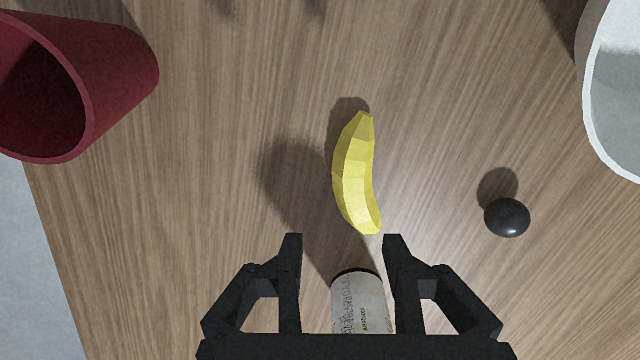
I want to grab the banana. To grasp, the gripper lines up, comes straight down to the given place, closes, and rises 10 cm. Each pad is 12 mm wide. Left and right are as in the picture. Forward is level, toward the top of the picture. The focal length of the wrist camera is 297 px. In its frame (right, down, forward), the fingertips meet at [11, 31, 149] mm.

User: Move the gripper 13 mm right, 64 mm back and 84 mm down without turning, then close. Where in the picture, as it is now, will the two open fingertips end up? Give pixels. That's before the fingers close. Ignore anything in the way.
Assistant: [326, 231] and [372, 232]

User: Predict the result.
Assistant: A finger hits the banana on the way in.

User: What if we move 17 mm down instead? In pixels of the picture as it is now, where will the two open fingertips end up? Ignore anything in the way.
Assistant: [304, 220] and [377, 221]

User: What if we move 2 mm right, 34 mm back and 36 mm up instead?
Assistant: [304, 351] and [392, 352]

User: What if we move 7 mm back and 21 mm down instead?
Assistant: [305, 225] and [374, 226]

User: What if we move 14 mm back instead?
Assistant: [303, 261] and [379, 262]

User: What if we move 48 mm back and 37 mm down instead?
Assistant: [308, 257] and [365, 258]

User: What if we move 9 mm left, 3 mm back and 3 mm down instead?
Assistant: [286, 243] and [363, 243]

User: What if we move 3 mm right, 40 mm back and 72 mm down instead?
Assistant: [313, 217] and [365, 218]

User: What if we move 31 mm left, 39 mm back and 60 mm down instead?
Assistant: [267, 225] and [320, 225]
